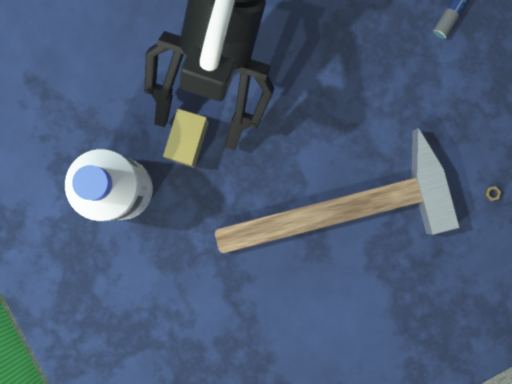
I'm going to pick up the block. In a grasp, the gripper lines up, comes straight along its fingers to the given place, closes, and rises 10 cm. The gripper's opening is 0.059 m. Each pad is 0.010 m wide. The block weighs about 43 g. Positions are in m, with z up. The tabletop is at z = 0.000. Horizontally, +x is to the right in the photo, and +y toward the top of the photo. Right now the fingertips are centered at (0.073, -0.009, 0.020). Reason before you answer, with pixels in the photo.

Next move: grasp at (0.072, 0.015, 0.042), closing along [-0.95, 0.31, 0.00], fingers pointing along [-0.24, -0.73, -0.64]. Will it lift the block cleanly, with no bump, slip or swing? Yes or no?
Open fingertips: (162, 96) and (222, 116)
Their height above the table: 0.042 m
Way in: clear.
Between the pads: nothing. They close 0.007 m short of it.
Answer: No
